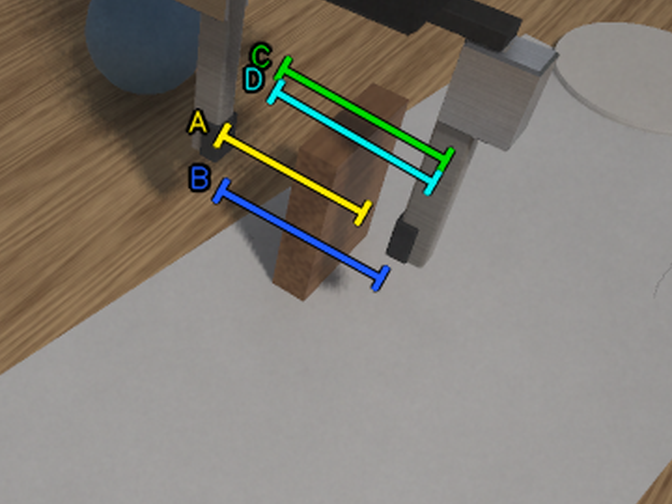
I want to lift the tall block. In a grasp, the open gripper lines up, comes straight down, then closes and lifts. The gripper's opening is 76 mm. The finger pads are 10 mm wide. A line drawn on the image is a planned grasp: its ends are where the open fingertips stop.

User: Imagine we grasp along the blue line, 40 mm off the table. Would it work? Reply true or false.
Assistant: true
